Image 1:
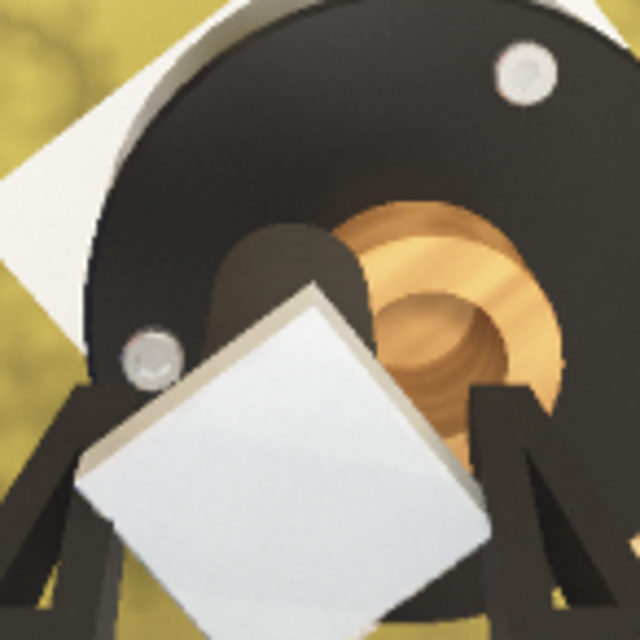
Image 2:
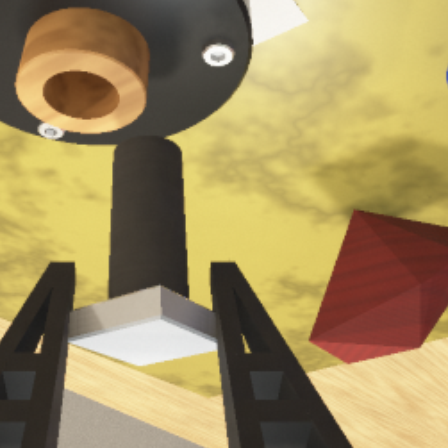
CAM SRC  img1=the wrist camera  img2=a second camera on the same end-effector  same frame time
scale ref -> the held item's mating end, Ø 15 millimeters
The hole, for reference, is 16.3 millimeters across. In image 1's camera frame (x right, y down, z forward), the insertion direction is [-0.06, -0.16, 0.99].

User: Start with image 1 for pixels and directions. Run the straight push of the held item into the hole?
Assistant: No. Tilt the held item's rear end 3 degrees to the right, pivoting on its tip. Move the held item 11.6 mm to the right and 13.7 mm further from the camera. Then push it straight in.
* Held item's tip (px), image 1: (291, 298)
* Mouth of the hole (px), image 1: (429, 367)
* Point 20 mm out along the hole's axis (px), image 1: (462, 461)
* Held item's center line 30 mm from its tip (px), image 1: (288, 446)
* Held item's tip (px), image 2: (147, 155)
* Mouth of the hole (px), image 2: (81, 96)
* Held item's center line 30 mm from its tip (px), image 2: (148, 291)
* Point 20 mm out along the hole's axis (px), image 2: (68, 178)
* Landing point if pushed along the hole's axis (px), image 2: (149, 128)
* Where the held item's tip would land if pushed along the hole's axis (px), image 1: (287, 272)
